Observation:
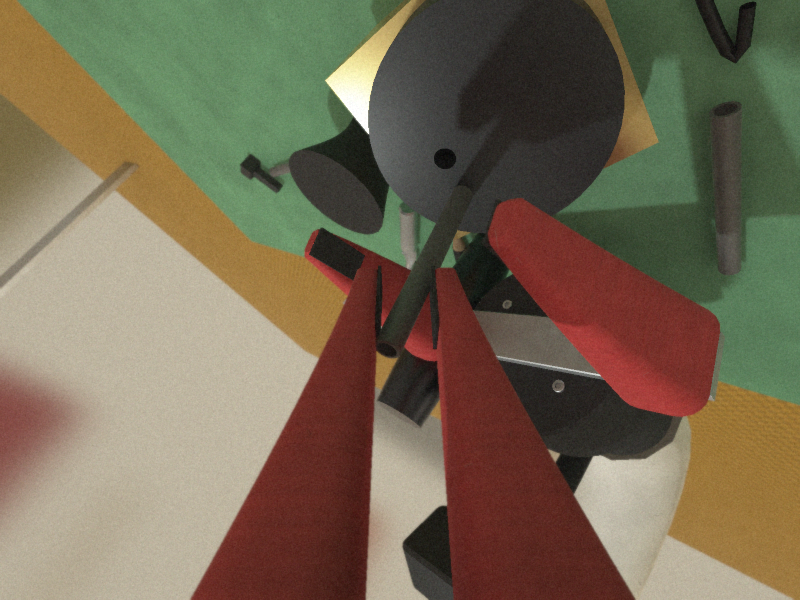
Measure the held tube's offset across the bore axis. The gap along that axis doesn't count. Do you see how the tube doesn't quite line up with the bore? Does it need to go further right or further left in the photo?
It needs to go further left.
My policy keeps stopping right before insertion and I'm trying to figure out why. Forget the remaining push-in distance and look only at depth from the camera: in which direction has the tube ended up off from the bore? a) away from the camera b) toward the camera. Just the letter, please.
a
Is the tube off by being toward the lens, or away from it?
Away from the lens, 13 mm.
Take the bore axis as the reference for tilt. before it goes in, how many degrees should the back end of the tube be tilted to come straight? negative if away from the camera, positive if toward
+2°
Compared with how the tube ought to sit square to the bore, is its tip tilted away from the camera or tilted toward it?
Toward it
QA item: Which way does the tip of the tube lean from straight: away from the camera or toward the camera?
The tip leans 2° toward the camera.
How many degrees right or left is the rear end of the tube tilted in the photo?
11° left.
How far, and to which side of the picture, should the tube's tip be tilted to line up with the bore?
11° to the left
